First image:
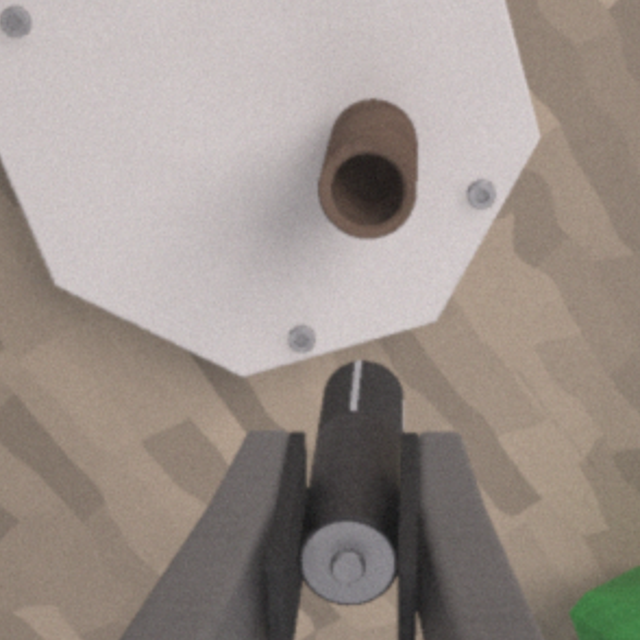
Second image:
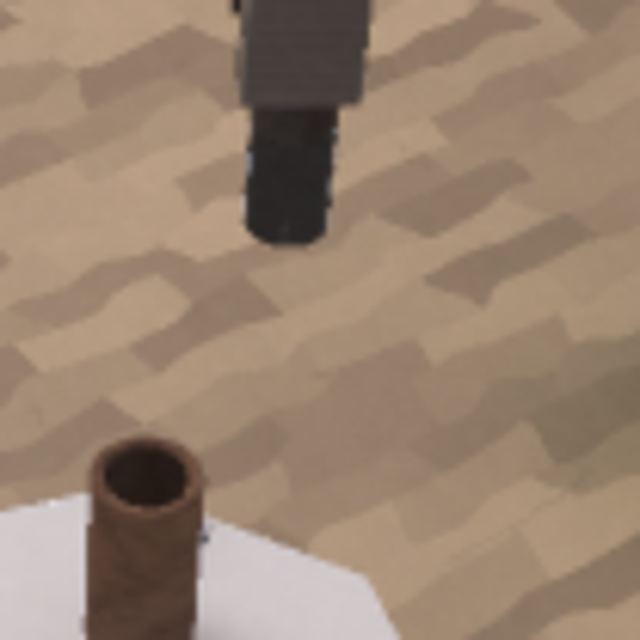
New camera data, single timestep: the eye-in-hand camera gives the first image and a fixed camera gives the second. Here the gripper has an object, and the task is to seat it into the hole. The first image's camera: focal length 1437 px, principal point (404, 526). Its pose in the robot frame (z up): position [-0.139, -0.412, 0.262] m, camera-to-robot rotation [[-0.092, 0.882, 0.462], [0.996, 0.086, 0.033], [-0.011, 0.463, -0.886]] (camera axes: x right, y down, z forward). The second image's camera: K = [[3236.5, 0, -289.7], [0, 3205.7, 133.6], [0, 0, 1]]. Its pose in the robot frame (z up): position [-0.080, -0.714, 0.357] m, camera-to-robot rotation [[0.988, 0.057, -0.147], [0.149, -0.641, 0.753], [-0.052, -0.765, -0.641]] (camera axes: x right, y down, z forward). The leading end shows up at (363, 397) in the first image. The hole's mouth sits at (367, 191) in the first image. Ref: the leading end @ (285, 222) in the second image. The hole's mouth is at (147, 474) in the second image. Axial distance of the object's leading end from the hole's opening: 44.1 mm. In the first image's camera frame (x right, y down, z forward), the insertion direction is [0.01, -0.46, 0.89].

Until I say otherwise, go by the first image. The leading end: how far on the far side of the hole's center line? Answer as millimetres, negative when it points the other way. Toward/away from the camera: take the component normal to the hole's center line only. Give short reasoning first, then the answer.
The first image: leading end at (363, 397), hole at (367, 191)
The second image: leading end at (285, 222), hole at (147, 474)
Let g be the gap along the axis, d the offset away from the first image's camera, and s the offset to the right in the first image
s ≈ 2.6 mm
In the first image it looks 25.7 mm out along the axis: 0.25 g + 0.97 d - 0.02 s = 25.7
In the second image it looks 32.1 mm out along the axis: 0.69 g - 0.03 d + 0.72 s = 32.1
Solving: g = 44.5 mm, d = 15.1 mm
=> 15.1
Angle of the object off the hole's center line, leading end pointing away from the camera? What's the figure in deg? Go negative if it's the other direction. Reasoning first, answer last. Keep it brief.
Leading end at (363, 397)
30 mm back along its center line: (354, 501)
If it were straight, that would be at (354, 501)
The difference has a component of 0.0 px farther from the camera
At about 8.1 px/mm, that's 0.0 / 8.1 = 0.0 mm
Its back end leans asin(0.0 / 30) = 0° that way
=> 0
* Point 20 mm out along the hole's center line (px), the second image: (152, 366)
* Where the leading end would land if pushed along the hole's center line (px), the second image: (264, 470)
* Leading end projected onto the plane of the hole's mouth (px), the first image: (373, 289)
